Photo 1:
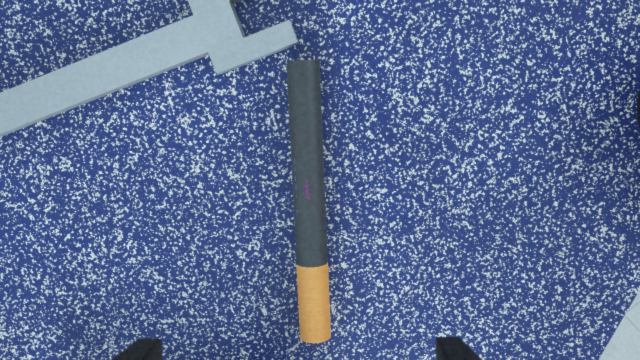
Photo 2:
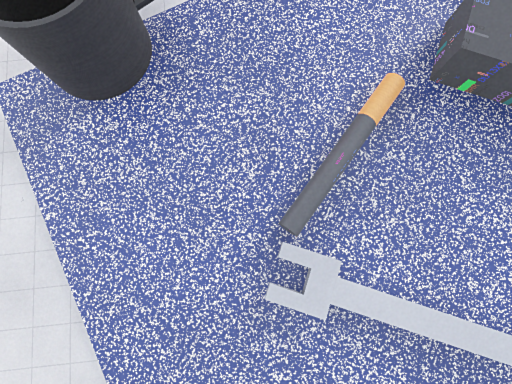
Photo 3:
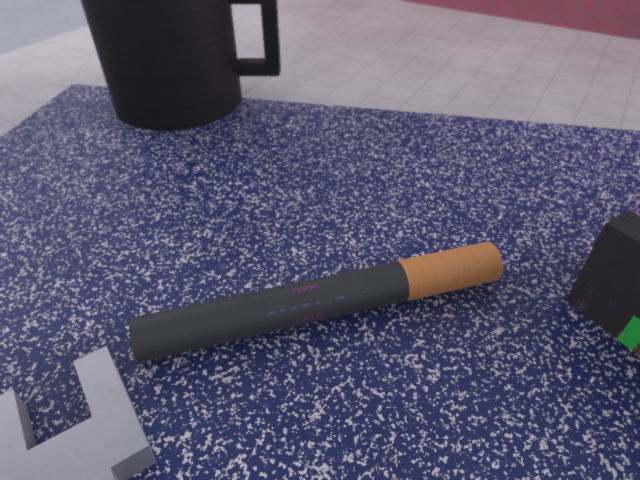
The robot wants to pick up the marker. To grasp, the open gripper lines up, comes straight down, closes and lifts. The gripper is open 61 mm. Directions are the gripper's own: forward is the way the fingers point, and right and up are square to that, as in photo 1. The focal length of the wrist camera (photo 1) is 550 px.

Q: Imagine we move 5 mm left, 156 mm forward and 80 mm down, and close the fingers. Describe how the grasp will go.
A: The fingers miss it, and close on air.

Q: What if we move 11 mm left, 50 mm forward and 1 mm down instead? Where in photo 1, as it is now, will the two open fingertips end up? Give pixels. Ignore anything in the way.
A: (176, 275) and (370, 273)

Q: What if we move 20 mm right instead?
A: (252, 346) and (528, 345)

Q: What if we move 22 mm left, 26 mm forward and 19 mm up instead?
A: (105, 237) and (333, 234)
